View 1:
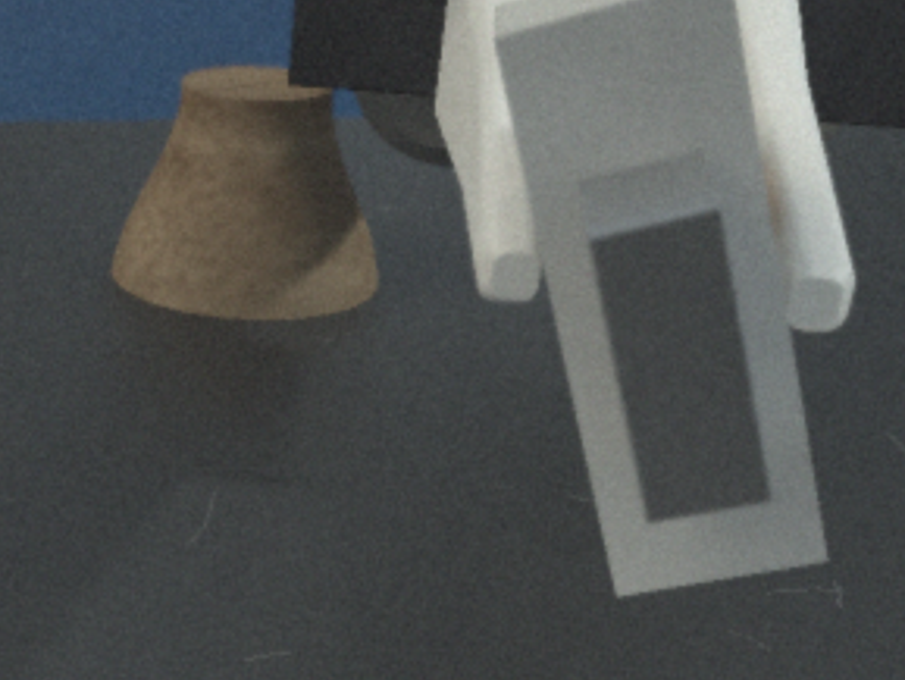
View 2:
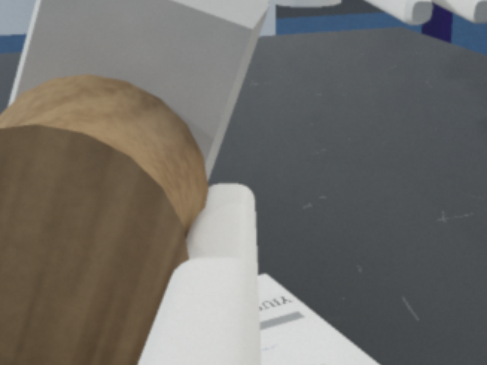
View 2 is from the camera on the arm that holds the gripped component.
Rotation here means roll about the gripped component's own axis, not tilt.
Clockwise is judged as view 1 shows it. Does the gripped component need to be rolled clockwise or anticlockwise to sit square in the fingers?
clockwise

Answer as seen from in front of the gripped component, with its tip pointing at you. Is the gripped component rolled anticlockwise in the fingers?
yes
